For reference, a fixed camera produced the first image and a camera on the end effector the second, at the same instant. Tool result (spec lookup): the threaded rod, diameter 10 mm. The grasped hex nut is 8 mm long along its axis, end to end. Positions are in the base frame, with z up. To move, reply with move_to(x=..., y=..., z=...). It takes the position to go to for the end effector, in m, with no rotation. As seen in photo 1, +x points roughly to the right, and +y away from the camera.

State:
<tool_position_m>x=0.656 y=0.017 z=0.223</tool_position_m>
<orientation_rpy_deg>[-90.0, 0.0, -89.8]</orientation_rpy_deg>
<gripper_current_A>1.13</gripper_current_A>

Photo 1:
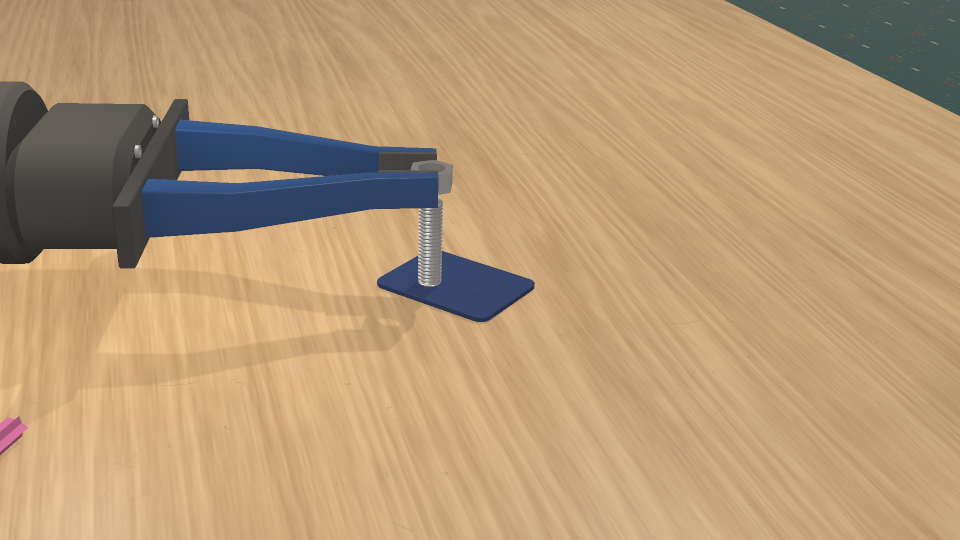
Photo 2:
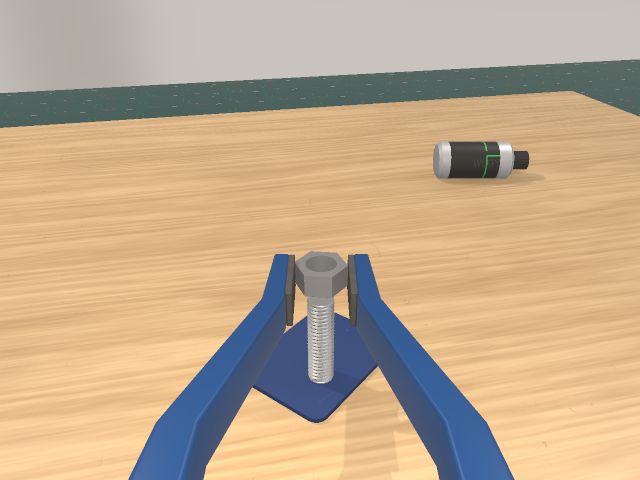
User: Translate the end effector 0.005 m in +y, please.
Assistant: move_to(x=0.656, y=0.022, z=0.223)
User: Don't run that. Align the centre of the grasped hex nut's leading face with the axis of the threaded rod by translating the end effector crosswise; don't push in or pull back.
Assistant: move_to(x=0.656, y=0.017, z=0.223)
